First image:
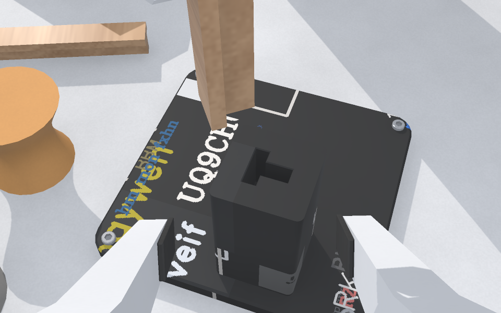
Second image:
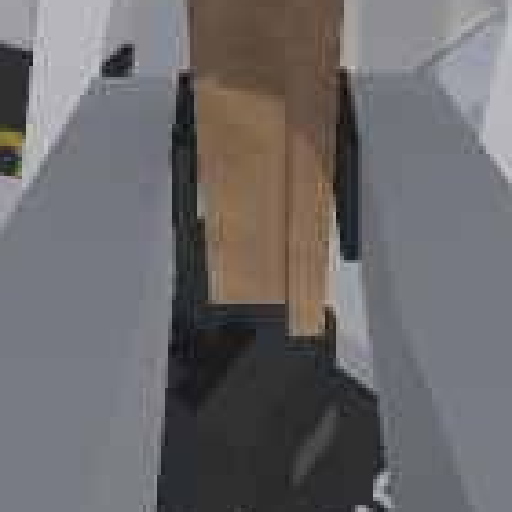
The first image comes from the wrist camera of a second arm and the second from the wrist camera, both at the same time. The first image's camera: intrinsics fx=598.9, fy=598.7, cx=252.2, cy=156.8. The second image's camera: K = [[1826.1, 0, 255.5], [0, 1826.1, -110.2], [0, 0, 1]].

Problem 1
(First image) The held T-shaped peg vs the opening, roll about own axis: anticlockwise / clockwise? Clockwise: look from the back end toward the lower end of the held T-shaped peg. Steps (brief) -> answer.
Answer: Across its lower end, its midline runs from (205, 112) to (251, 100)
Matched to the opening, that would run from (206, 100) to (251, 112)
So it's rolled about 38° anticlockwise
So: anticlockwise

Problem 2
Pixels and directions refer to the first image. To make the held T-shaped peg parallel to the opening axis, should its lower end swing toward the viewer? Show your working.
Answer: If it were straight, the held T-shaped peg would be seen about 42° from end-on
It's seen about 39° from end-on
Its back end leans 42 - 39 = 3° toward the viewer, so its lower end points away from the viewer
So: yes

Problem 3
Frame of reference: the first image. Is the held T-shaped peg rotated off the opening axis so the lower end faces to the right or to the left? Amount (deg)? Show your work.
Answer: Lower end at (228, 106)
20 mm back along its center line: (224, 40)
If it were straight, that would be at (226, 37)
The difference has a component of 1.8 px to the left
At about 5.19 px/mm, that's 1.8 / 5.19 = 0.3 mm
Its back end leans asin(0.3 / 20) = 1° that way, so its lower end points to the right
So: 1° right

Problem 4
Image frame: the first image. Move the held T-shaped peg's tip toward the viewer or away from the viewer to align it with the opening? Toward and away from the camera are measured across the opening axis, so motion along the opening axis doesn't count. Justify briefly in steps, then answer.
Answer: The first image: lower end at (228, 106), opening at (269, 170)
The second image: lower end at (266, 283), opening at (186, 340)
Let g be the gap along the axis, d the offset away from the first image's camera, and s the offset to the right in the first image
s ≈ -9.8 mm
In the first image it looks 13.5 mm out along the axis: 0.58 g + 0.81 d + 0.04 s = 13.5
In the second image it looks 3.4 mm out along the axis: 0.31 g - 0.81 d + 0.5 s = 3.4
Solving: g = 24.9 mm, d = -0.7 mm
So: away

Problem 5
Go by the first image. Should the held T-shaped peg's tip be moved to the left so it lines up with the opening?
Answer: no

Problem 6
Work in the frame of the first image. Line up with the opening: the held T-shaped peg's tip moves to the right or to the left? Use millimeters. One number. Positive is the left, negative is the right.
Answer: -9.8
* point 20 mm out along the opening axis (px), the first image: (272, 118)
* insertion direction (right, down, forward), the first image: [-0.01, 0.60, 0.80]
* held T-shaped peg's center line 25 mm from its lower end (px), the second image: (264, 173)
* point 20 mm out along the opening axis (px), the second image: (172, 278)
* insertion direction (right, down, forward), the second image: [0.04, 0.52, 0.85]
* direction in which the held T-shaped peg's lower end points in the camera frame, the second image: [0.01, 0.55, 0.83]
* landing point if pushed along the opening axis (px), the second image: (274, 361)
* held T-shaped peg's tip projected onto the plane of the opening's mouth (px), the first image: (231, 171)
